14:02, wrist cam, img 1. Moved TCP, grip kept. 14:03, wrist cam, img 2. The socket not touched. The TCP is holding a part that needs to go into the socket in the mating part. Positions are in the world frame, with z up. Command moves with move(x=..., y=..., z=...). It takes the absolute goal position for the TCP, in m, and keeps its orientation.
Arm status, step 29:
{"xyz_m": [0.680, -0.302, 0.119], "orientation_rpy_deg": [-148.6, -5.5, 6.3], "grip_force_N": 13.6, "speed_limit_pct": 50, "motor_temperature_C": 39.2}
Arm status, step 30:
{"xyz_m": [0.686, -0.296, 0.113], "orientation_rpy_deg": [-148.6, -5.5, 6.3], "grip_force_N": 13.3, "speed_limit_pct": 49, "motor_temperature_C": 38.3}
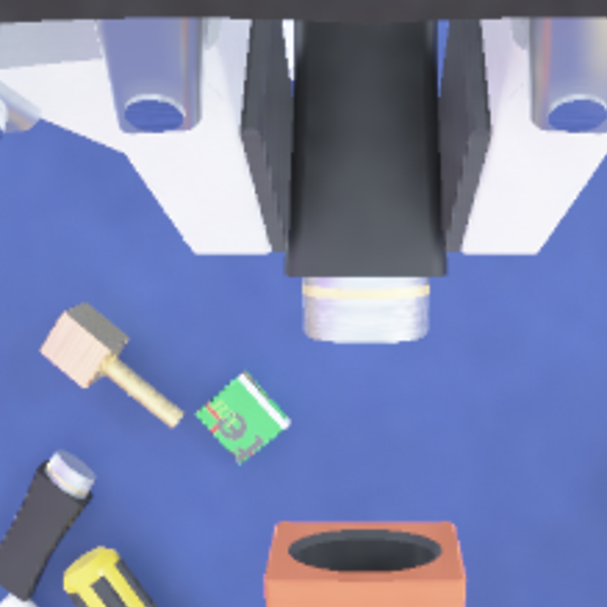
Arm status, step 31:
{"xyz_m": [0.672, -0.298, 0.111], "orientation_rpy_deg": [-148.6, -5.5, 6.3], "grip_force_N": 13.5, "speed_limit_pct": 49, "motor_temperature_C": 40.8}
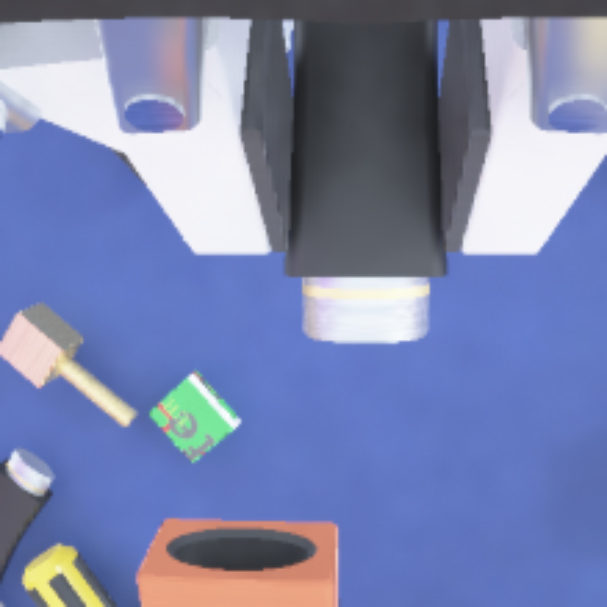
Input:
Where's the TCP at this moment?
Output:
[0.672, -0.298, 0.111]

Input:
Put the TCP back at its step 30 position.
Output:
move(x=0.686, y=-0.296, z=0.113)
